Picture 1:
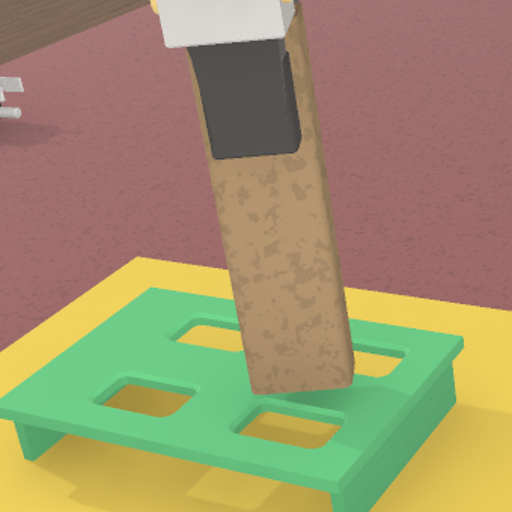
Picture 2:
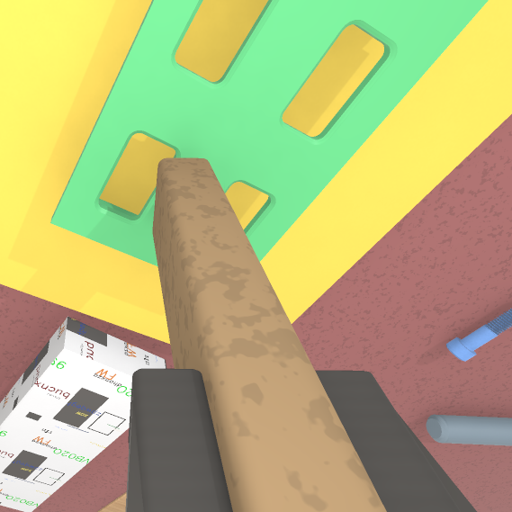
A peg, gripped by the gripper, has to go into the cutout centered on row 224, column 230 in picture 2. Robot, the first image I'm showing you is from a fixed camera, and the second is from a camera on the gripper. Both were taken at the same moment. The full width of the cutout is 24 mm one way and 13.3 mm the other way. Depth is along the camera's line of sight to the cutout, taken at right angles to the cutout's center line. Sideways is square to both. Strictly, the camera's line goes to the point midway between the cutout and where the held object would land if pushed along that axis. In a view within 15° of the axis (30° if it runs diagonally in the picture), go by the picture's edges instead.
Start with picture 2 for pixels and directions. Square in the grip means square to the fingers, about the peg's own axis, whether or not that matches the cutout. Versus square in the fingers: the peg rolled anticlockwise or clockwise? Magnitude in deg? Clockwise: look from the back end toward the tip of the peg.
0.0 deg

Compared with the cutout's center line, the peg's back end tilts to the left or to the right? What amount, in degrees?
0.0 deg

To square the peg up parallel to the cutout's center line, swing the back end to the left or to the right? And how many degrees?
0.0 deg

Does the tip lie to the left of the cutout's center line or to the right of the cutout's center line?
Left

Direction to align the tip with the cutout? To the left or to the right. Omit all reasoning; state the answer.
Right

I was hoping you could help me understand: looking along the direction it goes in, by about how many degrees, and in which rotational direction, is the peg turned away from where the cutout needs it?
25.4° counterclockwise

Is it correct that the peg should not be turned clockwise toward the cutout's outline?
No

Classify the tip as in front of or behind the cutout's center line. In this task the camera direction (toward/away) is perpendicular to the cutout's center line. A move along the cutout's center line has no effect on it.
In front

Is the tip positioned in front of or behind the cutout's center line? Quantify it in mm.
16.5 mm in front
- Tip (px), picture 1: (304, 376)
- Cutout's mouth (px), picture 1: (354, 354)
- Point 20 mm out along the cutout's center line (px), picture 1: (343, 284)
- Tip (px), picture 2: (179, 200)
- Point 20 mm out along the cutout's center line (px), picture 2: (249, 265)
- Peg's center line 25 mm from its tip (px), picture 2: (195, 254)
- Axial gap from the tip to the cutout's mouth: 5.0 mm
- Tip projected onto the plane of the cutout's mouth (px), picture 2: (176, 192)
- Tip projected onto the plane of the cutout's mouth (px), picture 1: (307, 394)
